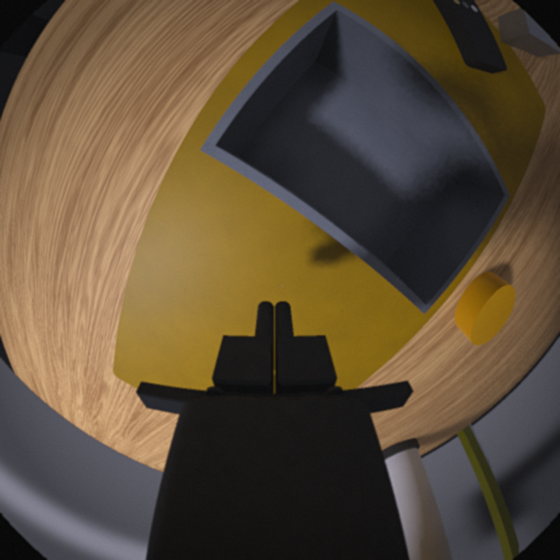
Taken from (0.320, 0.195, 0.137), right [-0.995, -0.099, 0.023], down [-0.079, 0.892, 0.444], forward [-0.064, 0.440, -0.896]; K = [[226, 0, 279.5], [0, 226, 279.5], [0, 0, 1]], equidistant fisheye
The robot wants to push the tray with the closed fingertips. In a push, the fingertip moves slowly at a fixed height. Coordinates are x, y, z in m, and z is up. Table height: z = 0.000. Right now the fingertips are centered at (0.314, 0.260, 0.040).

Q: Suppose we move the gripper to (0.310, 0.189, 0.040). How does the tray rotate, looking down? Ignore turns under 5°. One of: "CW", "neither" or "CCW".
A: CW

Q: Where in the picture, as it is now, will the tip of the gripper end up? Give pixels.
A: (301, 165)

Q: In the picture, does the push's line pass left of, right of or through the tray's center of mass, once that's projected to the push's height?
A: Left of it

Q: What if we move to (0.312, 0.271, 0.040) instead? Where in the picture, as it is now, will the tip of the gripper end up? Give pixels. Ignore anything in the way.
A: (277, 327)

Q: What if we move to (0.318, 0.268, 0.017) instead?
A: (266, 299)
